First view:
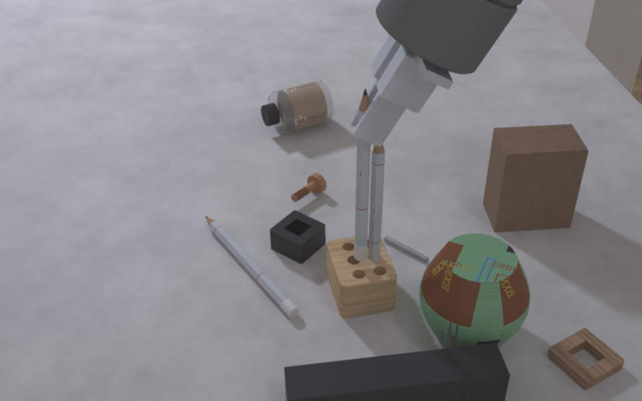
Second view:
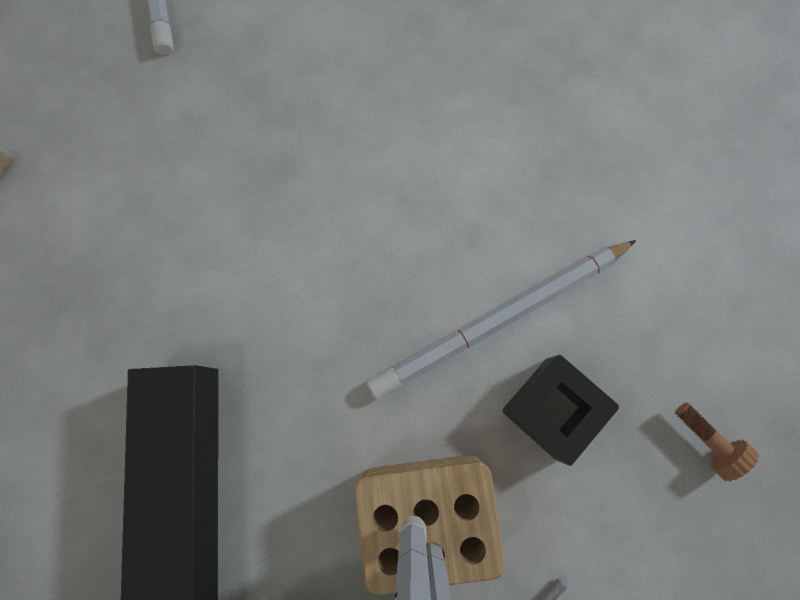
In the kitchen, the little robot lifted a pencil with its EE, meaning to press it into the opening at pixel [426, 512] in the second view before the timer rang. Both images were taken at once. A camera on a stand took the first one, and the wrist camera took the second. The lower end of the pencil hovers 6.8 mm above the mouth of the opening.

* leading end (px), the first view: (360, 257)
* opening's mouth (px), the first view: (353, 260)
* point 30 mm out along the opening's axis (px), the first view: (354, 230)
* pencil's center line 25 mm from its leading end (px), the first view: (361, 232)
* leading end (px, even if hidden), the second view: (413, 528)
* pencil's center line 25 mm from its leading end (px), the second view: (413, 544)
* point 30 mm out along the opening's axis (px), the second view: (428, 529)
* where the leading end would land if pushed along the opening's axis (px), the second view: (413, 524)
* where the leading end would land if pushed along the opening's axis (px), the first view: (360, 264)
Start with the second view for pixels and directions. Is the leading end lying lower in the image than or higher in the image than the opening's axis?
lower
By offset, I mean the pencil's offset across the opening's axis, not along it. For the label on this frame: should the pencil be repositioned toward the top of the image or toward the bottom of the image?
Top
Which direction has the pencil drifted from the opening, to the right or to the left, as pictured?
It has drifted to the left.
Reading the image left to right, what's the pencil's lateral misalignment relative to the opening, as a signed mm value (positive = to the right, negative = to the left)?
-5.3 mm
